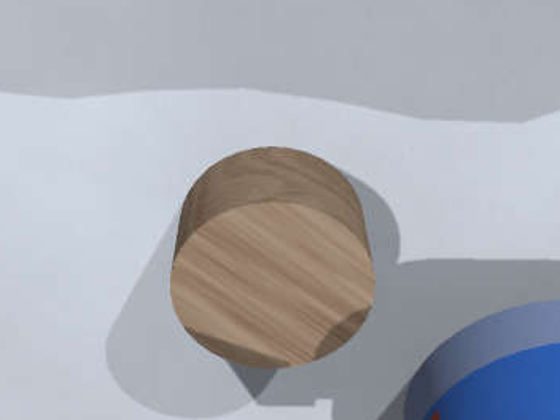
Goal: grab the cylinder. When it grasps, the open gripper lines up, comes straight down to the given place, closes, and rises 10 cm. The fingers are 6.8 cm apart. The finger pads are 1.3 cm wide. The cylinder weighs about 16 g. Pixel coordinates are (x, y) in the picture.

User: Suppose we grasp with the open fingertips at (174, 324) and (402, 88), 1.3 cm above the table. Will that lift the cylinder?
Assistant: Yes.
